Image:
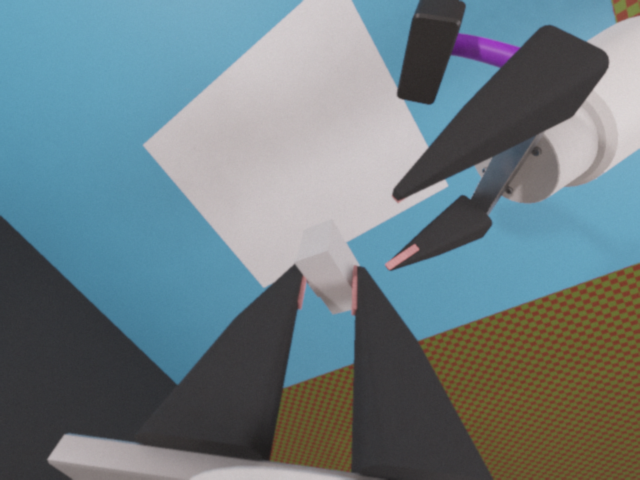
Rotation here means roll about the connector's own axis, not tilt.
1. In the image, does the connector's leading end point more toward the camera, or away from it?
Away
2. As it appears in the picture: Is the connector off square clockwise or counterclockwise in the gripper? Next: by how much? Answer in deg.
31 degrees counterclockwise
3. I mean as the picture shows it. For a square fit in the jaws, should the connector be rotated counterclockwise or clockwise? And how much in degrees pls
31 degrees clockwise
